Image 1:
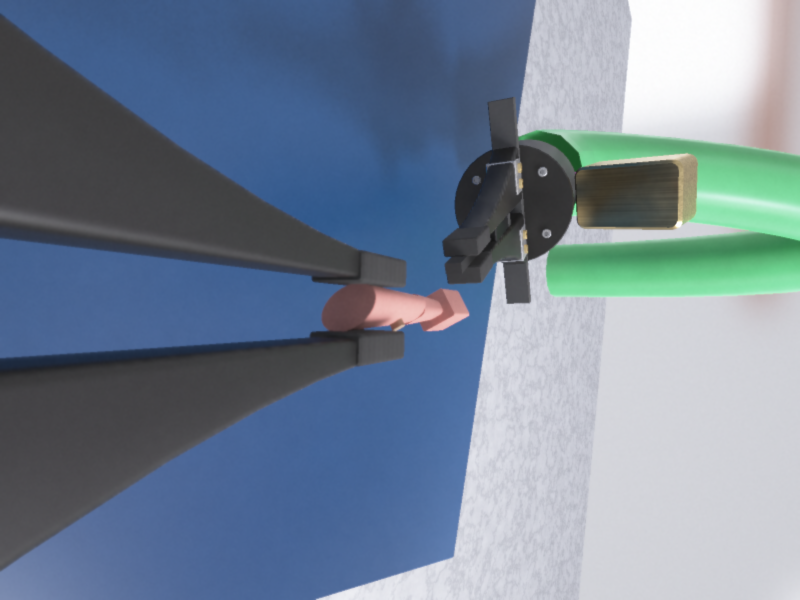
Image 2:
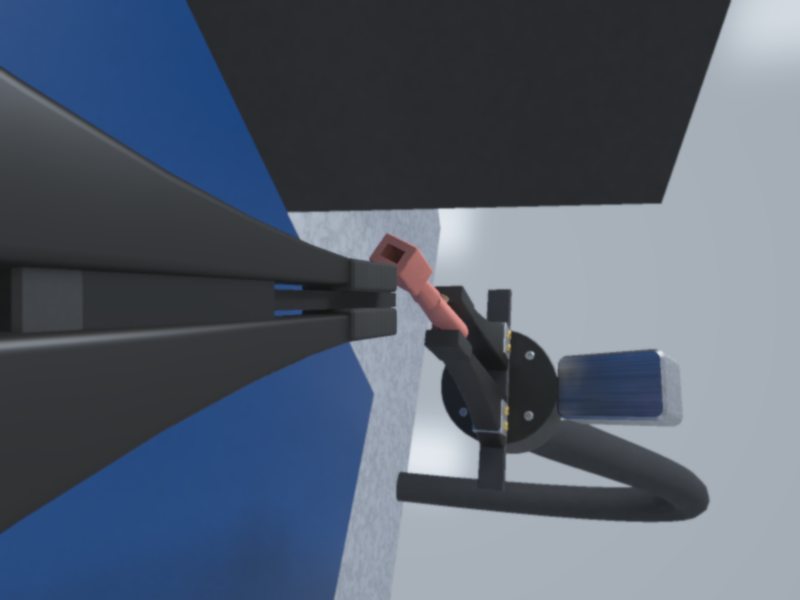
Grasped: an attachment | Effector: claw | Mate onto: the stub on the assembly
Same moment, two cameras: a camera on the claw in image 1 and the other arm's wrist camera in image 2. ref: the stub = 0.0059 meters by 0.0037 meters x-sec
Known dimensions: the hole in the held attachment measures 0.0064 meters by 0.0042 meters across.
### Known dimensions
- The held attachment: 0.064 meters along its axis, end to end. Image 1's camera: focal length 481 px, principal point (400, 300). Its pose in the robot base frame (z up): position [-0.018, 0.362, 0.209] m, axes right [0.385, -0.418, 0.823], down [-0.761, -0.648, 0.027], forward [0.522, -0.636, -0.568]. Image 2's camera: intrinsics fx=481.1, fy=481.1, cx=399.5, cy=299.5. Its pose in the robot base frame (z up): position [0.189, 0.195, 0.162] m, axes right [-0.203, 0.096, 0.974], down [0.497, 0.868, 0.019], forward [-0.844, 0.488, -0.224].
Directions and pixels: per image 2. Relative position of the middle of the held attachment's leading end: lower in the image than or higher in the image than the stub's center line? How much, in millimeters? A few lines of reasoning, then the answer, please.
Leading end at (392, 253), stub at (385, 299)
Gap along the axis ≈ 6.5 mm
Pushed straight on, it lands at (381, 251)
Its miss has a component of 48.1 px up in the image
Scale that way ≈ 3.8 px/mm
Offset = 48.1 / 3.8 = 12.7 mm
Answer: Higher, 12.7 mm
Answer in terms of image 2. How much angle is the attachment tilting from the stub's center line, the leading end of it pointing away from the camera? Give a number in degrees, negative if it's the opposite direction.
-1
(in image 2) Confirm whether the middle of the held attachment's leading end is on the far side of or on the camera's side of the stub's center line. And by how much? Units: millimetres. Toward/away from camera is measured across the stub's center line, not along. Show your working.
Image 2: leading end at (392, 253), stub at (385, 299)
Image 1: leading end at (449, 310), stub at (453, 268)
Let g be the gap along the axis, d the offset away from image 2's camera, and s the offset downward in image 2
s ≈ -12.6 mm
In image 2 it looks 1.8 mm out along the axis: 0.45 g - 0.89 d - 0.1 s = 1.8
In image 1 it looks 11.4 mm out along the axis: 0.38 g + 0.75 d - 0.55 s = 11.4
Solving: g = 6.5 mm, d = 2.7 mm
Answer: Far side, 2.7 mm
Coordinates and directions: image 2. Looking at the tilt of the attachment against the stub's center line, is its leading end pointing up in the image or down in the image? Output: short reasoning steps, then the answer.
Leading end at (392, 253)
50 mm back along its center line: (440, 315)
If it were straight, that would be at (452, 265)
The difference has a component of 50.6 px down in the image
At about 2.72 px/mm, that's 50.6 / 2.72 = 18.6 mm
Its back end leans asin(18.6 / 50) = 22° that way, so its leading end points up in the image
Answer: Up
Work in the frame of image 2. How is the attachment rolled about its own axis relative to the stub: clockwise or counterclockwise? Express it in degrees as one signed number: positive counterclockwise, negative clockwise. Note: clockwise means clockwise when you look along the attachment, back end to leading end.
27
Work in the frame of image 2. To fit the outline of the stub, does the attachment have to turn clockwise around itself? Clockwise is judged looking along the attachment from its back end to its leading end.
Yes
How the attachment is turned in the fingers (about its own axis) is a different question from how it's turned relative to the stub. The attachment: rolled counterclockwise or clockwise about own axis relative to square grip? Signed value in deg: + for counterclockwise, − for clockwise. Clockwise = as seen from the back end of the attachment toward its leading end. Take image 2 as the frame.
29
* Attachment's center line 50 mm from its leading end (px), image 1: (378, 308)
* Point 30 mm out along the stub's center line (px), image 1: (426, 298)
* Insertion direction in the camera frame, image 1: [0.35, -0.34, 0.87]
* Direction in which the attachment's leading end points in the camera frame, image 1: [0.44, 0.03, 0.90]
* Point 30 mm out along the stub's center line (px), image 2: (428, 299)
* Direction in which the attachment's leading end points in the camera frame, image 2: [-0.34, -0.37, -0.86]
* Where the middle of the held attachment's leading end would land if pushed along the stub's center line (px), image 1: (454, 303)
